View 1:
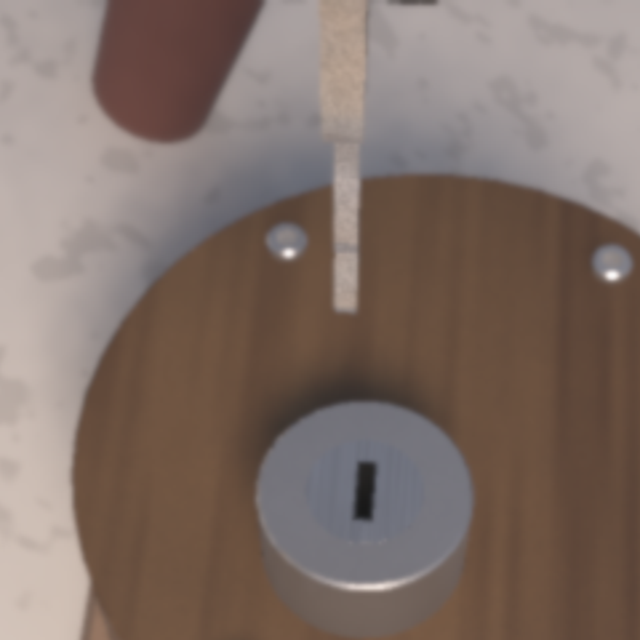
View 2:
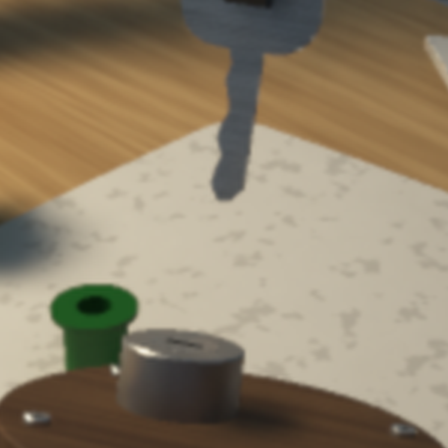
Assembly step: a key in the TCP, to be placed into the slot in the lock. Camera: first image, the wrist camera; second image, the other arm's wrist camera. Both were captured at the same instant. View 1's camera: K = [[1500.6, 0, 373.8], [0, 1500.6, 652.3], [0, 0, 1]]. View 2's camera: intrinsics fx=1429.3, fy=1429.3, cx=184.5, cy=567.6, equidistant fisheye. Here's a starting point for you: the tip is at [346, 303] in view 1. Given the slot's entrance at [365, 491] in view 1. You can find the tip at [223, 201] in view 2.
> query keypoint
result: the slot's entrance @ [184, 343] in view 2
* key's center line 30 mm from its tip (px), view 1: [348, 55]
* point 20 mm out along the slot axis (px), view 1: [367, 389]
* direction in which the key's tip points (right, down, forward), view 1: [-0.02, 0.43, 0.90]
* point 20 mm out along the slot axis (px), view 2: [196, 244]
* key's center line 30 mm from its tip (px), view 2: [245, 48]
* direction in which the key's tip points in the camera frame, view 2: [-0.14, 0.91, 0.39]
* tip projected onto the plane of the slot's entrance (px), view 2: [205, 344]
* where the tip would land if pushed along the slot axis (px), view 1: [346, 463]
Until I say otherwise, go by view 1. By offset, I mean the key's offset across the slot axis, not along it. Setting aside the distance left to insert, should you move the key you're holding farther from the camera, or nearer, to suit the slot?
Nearer
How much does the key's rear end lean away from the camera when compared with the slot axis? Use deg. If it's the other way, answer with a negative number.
+1
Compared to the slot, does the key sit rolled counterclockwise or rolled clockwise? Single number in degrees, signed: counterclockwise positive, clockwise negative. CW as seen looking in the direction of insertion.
+3
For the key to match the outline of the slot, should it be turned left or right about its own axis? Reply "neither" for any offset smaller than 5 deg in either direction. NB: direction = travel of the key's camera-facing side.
neither
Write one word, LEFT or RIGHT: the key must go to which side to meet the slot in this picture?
RIGHT
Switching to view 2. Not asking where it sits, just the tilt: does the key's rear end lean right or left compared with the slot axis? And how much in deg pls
right, 1 deg
